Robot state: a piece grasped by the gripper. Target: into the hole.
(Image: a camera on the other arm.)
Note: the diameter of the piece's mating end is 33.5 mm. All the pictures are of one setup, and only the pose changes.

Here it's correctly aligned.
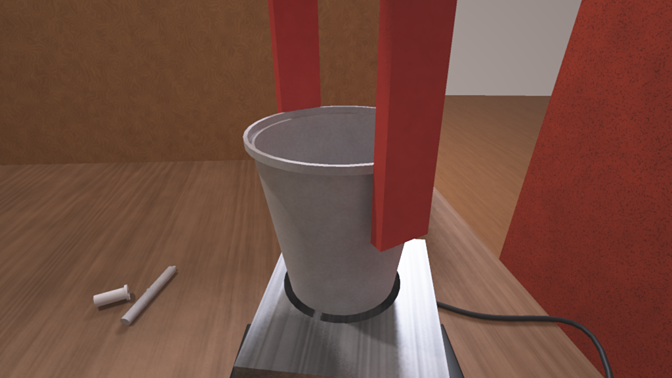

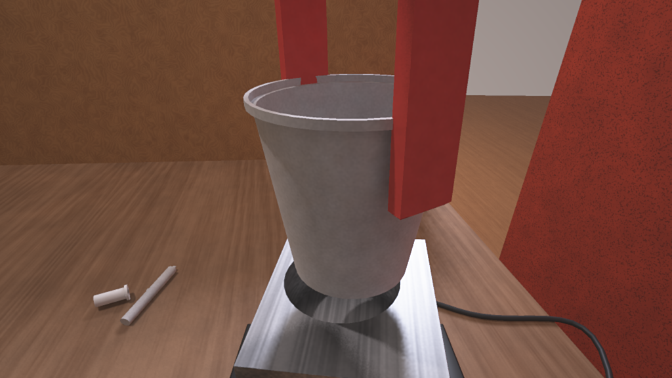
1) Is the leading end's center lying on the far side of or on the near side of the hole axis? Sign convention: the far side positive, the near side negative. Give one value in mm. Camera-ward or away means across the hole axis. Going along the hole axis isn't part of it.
-4.6

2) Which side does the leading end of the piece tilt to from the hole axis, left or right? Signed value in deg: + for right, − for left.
0

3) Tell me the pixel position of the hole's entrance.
(342, 277)

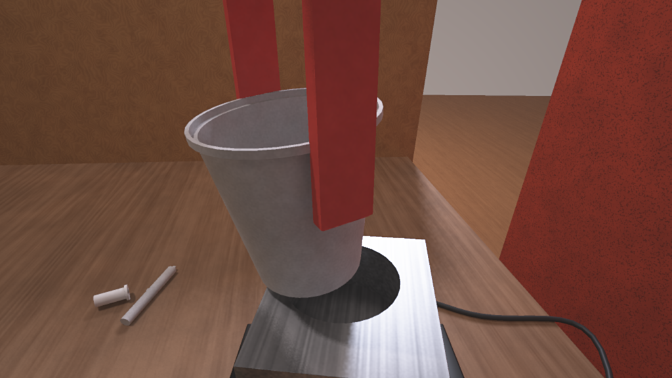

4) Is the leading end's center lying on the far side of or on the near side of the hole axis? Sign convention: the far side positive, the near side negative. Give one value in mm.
3.5

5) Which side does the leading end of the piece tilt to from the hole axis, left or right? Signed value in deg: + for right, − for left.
5

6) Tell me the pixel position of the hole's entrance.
(342, 277)

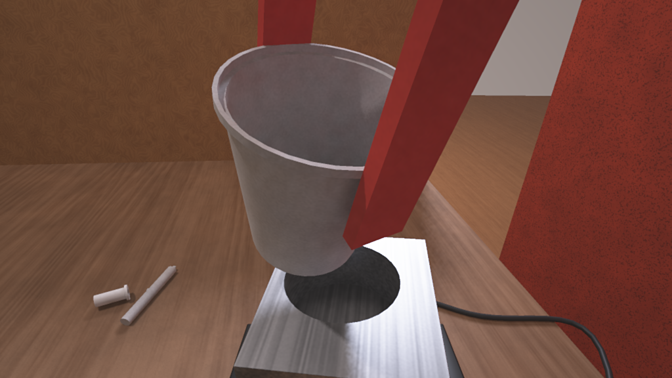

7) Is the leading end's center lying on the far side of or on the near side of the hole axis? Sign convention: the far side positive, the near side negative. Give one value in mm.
5.6

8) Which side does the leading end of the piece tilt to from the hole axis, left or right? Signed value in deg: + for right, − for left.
-10

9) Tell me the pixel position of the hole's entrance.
(342, 277)
